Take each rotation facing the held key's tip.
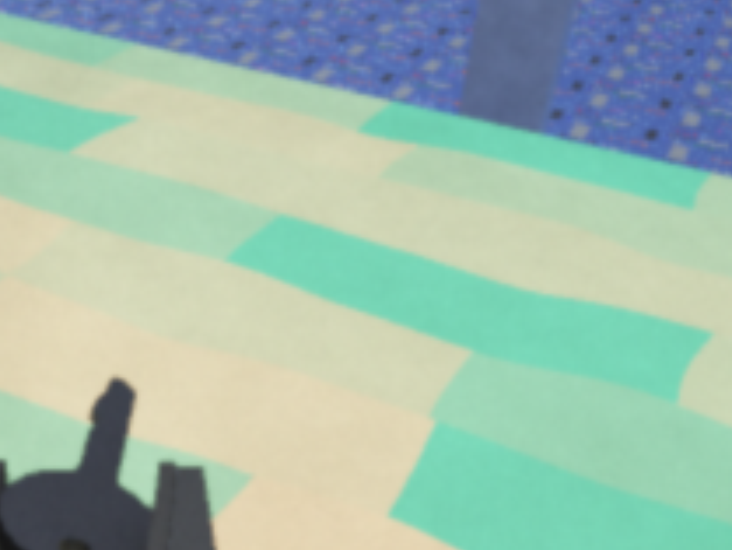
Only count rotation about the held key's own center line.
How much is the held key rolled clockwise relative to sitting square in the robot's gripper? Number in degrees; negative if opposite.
-19
